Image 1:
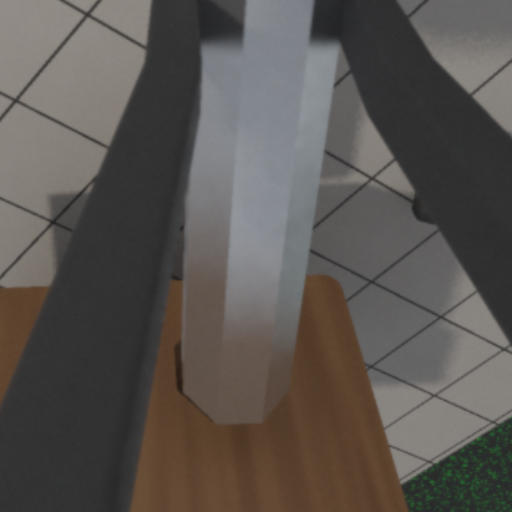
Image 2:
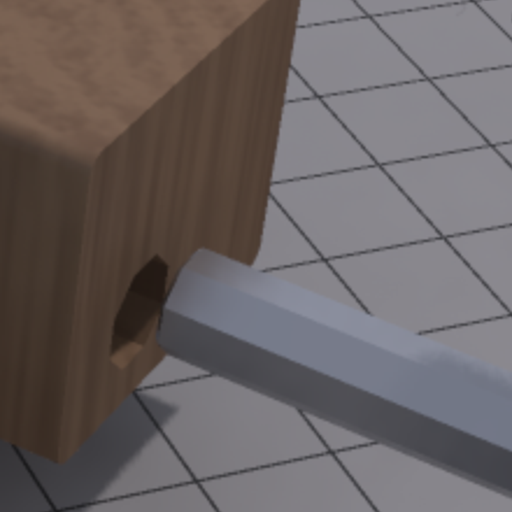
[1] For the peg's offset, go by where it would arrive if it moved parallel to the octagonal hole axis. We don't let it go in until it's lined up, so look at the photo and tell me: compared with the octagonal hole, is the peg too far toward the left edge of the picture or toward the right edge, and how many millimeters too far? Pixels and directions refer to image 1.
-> Toward the right edge, 1.3 mm
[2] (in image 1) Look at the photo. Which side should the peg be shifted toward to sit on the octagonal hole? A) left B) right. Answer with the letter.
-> A
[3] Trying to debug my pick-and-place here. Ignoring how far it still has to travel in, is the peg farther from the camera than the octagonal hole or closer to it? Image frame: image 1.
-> Closer
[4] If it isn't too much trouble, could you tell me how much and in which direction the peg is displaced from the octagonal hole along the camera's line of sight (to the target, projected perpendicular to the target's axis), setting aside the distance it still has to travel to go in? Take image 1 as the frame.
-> 6.7 mm toward the camera
